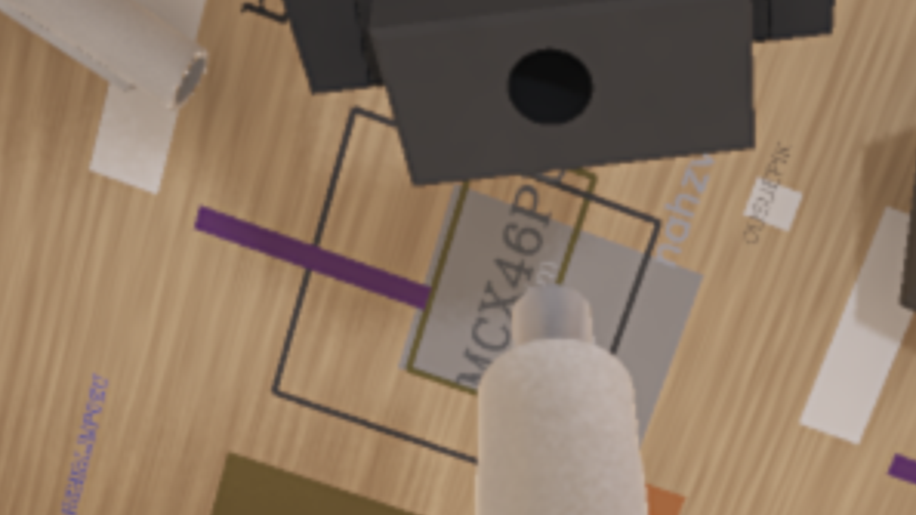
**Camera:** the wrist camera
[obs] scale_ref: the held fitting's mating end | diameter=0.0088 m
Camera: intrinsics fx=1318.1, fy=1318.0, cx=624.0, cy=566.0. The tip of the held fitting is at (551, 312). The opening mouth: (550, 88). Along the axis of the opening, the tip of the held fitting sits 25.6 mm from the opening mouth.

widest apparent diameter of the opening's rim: 86 px
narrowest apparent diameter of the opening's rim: 76 px
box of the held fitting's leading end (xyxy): [514, 284, 588, 340]
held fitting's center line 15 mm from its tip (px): (556, 410)
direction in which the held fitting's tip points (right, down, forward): [-0.07, -0.80, 0.60]
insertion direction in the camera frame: [-0.04, -0.79, 0.61]
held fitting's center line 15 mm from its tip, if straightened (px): (551, 409)
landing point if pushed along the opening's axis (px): (550, 172)
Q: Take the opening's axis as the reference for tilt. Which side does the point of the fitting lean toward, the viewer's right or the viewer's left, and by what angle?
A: The viewer's left, 2°
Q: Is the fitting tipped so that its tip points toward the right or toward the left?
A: Its tip points toward the left.
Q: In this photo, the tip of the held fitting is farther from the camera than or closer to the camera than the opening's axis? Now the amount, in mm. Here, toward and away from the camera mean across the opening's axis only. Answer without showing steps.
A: 11.7 mm farther
